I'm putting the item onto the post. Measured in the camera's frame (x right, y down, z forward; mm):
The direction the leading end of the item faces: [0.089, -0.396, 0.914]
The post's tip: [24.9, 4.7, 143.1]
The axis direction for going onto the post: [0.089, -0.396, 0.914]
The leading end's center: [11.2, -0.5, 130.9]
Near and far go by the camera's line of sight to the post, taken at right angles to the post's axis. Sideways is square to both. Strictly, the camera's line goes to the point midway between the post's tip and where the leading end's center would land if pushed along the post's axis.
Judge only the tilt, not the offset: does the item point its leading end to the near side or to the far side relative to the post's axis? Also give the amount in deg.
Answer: 0°
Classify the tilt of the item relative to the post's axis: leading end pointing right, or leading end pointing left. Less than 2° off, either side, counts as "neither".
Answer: neither
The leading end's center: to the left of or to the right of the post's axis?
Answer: Left
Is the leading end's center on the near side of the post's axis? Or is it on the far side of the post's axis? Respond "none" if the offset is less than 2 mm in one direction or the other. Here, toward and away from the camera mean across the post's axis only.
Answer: Near side
